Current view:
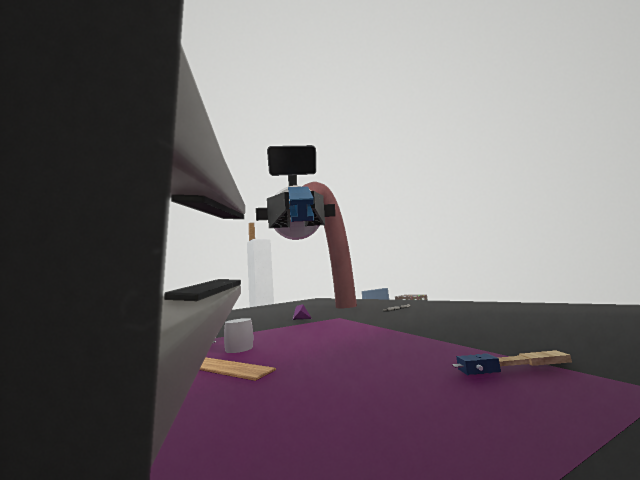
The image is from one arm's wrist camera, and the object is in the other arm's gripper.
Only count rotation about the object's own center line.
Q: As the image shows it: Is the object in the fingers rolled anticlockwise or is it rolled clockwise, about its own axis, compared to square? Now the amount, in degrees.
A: 0°
